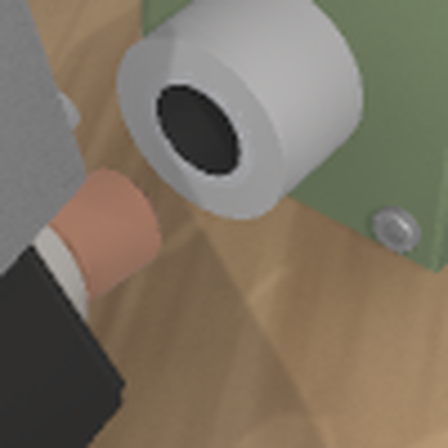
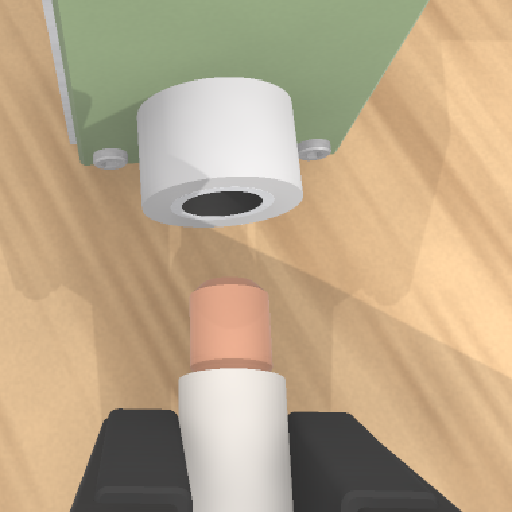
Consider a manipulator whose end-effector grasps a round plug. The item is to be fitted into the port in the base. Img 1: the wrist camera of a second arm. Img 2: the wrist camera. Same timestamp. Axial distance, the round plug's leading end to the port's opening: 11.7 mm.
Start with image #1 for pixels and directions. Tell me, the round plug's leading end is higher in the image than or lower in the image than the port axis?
Lower

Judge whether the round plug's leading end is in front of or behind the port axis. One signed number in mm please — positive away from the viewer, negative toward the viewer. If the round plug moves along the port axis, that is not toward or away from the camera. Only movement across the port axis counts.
+2.3

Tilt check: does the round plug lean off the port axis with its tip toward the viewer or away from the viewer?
Away

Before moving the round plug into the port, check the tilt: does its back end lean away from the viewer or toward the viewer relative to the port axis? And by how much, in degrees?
3 degrees toward
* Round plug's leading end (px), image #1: (132, 209)
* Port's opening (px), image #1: (198, 130)
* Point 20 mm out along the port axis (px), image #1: (77, 231)
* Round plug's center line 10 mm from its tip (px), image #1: (66, 253)
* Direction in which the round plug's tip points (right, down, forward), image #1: [0.65, -0.54, 0.54]
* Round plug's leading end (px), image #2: (228, 285)
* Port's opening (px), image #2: (222, 204)
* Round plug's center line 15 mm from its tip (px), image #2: (231, 387)
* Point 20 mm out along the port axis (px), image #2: (234, 338)
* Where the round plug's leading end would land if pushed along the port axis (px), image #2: (221, 210)
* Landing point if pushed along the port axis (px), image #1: (200, 152)
